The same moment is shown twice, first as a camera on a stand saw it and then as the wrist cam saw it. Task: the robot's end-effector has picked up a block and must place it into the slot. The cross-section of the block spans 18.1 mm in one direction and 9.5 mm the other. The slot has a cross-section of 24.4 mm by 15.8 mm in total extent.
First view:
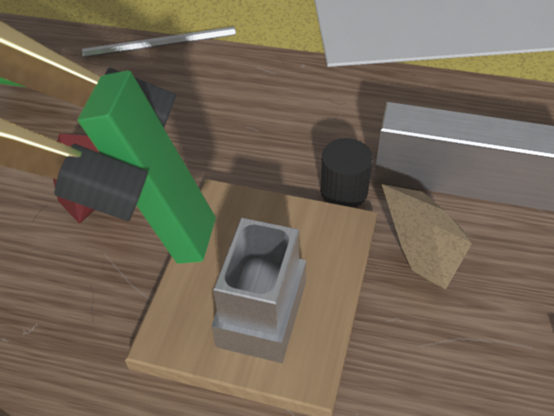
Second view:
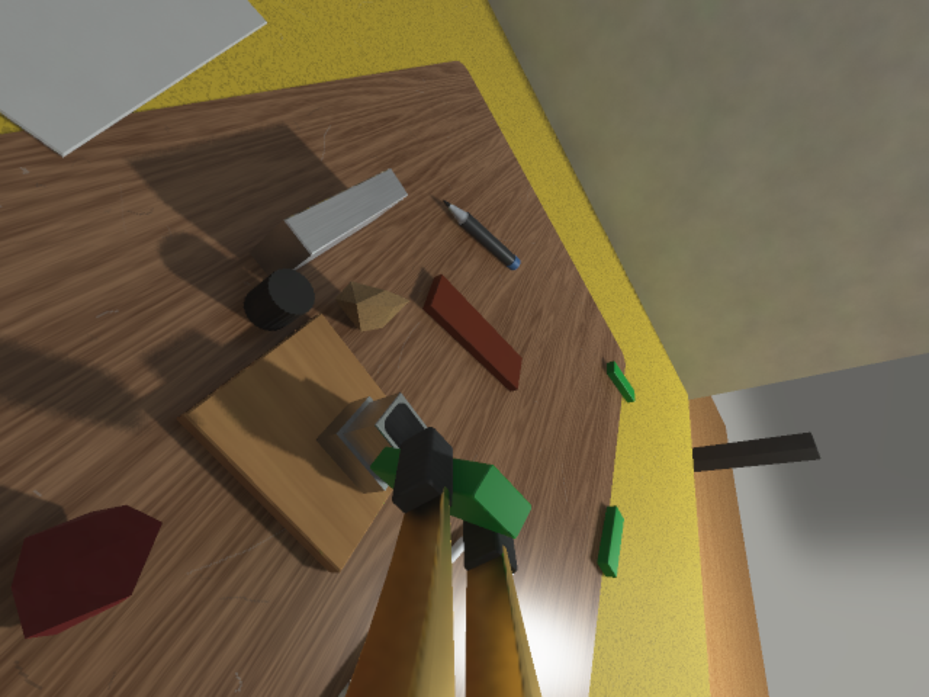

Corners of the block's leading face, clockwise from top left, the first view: [190, 219], [217, 216], [203, 262], [175, 264]
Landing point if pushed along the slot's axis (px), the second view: [386, 473]
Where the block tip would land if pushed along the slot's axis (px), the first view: [198, 248]
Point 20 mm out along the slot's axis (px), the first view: [254, 218]
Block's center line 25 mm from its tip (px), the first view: [161, 184]
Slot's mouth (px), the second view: [409, 434]
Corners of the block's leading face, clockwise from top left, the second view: [385, 445], [418, 476], [403, 499], [368, 467]

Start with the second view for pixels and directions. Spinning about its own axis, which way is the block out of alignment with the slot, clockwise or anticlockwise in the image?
It's out anticlockwise.

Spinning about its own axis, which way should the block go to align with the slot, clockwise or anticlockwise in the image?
It should go clockwise.
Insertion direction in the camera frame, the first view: [0.02, 0.62, 0.78]

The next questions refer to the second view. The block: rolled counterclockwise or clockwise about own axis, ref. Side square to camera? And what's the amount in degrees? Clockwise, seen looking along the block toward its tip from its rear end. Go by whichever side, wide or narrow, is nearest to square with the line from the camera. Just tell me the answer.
23° clockwise
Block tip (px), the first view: [196, 240]

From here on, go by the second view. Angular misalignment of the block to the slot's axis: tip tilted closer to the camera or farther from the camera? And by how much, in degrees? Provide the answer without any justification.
15° farther

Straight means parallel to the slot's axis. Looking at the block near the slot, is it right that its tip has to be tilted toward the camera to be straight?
Yes
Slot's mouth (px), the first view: [257, 257]

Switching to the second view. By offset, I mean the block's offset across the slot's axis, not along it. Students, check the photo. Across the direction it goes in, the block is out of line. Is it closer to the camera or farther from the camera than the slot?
Closer

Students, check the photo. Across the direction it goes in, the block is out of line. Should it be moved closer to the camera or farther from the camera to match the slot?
Farther
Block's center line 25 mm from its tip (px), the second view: [432, 482]
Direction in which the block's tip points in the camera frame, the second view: [-0.59, 0.11, 0.80]
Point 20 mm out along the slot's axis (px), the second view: [447, 425]
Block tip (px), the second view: [394, 472]

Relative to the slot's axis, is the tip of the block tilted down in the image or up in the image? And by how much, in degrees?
10° up

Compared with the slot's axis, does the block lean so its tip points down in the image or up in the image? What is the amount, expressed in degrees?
10° up
